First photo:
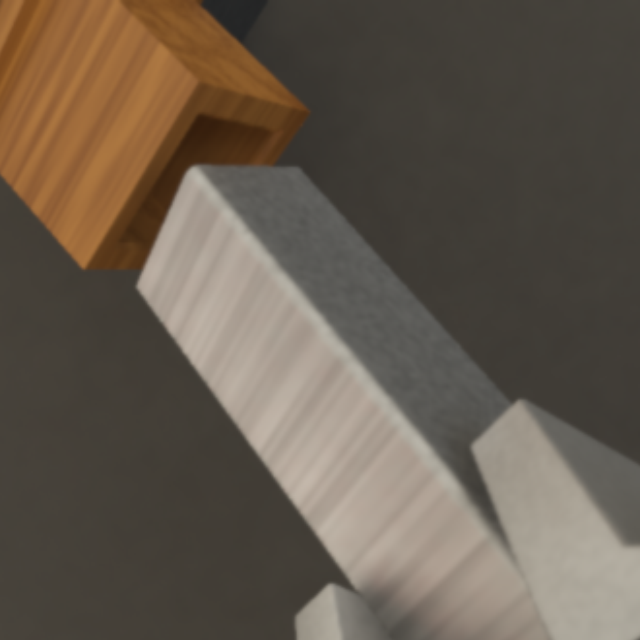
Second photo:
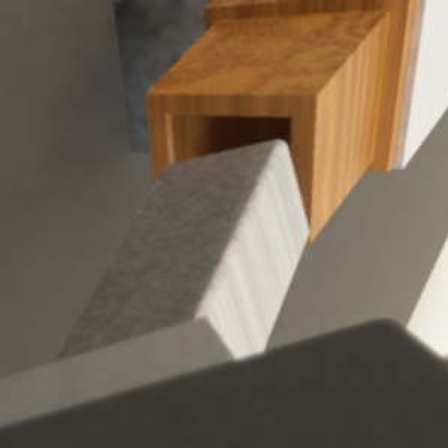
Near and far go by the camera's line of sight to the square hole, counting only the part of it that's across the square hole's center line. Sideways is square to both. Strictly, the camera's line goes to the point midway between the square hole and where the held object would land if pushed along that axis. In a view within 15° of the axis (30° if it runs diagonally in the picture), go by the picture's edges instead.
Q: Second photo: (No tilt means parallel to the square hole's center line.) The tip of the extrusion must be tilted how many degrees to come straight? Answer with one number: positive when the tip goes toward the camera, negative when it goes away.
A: +6°
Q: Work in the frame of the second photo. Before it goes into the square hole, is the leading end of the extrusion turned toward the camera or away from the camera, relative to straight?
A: away
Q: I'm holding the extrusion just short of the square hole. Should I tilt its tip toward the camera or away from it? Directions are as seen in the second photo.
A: Toward the camera.
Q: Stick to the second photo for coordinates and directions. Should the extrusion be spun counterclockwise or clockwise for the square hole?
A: Clockwise
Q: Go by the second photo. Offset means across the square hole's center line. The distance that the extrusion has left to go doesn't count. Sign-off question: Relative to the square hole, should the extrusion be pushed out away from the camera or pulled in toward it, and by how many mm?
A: Out away from the camera, 2.4 mm
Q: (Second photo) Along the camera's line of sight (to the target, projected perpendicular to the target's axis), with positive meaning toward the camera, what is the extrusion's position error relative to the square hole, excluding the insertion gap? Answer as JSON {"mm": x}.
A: {"mm": 2.4}
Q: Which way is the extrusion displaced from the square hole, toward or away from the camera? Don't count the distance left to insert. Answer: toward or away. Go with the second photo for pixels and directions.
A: toward
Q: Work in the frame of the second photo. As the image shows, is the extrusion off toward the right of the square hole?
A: Yes
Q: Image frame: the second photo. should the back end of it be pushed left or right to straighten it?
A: left
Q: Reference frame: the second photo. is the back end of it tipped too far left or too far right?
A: right
